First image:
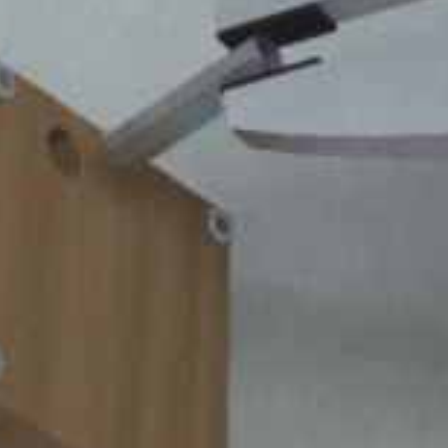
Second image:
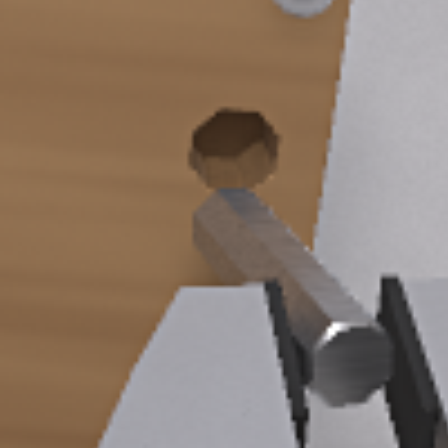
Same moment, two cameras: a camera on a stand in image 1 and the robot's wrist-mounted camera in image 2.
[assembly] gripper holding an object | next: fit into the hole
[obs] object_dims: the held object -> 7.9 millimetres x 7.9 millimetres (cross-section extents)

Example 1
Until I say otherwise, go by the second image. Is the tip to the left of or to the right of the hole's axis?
left
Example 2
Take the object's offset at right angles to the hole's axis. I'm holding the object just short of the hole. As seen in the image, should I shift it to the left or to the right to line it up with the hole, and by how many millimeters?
To the right, 2.8 mm
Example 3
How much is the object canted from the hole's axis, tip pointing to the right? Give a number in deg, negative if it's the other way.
-10.6
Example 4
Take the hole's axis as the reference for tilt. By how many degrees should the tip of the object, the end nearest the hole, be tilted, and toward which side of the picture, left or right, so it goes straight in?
10.6° to the right
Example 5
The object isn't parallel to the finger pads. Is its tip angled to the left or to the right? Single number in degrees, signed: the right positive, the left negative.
-10.7
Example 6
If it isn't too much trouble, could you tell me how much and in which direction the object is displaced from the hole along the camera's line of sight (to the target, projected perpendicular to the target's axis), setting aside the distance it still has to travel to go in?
4.5 mm away from the camera
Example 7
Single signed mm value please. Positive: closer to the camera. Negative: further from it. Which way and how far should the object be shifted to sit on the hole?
4.5
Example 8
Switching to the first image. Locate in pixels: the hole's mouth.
(65, 152)
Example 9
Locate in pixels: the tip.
(116, 155)
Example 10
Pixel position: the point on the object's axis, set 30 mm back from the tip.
(248, 67)
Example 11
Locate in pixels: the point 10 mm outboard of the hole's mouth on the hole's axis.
(110, 133)
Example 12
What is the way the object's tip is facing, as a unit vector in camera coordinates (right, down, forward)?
[-0.67, 0.46, 0.58]
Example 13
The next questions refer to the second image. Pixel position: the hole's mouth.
(234, 152)
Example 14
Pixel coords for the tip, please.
(229, 223)
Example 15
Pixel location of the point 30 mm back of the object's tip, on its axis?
(332, 342)
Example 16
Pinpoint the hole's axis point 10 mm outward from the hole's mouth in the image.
(246, 186)
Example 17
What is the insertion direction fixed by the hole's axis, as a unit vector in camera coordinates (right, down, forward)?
[-0.03, -0.20, 0.98]
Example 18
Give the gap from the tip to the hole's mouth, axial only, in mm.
6.9 mm
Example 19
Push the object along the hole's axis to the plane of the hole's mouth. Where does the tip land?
(222, 198)
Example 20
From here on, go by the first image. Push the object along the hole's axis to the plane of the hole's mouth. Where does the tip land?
(85, 168)
